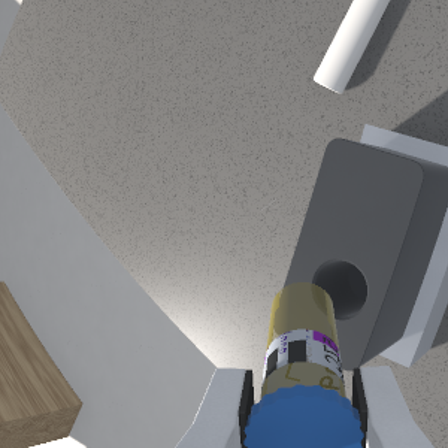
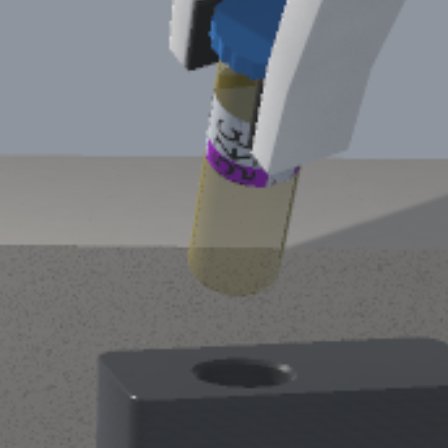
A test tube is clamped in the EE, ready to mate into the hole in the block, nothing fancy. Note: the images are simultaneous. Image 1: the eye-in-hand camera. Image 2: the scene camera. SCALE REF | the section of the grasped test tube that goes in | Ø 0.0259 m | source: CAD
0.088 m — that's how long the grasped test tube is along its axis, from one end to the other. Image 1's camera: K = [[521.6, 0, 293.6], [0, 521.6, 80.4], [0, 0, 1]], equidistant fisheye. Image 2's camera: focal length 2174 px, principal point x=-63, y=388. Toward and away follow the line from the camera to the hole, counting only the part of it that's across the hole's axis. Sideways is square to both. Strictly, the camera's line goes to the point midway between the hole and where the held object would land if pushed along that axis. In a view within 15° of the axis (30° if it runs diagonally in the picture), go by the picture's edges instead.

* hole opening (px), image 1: x=339, y=289
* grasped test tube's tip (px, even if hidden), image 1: x=302, y=308
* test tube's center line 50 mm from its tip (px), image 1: x=303, y=370
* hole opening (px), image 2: x=243, y=372
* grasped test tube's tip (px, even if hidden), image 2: x=233, y=264
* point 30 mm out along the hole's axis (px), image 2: x=247, y=270
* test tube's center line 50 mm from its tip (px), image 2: x=257, y=134
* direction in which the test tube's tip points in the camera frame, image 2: [-0.02, 0.64, 0.77]
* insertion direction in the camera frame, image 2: [0.00, 0.96, 0.28]
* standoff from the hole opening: 31.9 mm
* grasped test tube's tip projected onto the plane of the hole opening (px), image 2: x=230, y=373
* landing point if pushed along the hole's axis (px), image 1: x=336, y=296

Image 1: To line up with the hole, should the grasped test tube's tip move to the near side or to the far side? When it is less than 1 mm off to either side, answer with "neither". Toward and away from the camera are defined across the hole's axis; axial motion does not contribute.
near side

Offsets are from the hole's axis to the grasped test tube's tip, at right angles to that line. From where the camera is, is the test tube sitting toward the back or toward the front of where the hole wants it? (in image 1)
back

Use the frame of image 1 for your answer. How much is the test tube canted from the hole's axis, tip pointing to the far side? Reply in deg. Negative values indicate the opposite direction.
24

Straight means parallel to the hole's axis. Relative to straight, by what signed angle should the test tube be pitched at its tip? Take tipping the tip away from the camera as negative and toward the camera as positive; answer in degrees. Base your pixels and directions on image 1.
+24°

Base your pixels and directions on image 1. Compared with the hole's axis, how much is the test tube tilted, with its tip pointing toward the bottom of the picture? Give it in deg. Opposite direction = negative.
-24

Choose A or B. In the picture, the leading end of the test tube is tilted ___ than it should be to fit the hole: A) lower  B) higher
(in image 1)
B

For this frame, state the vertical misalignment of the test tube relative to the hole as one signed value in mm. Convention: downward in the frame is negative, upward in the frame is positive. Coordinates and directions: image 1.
-2.9 mm

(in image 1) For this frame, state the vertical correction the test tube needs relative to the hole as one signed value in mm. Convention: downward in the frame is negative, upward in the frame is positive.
+2.9 mm

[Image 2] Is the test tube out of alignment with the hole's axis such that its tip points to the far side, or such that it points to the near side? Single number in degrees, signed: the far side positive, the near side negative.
33
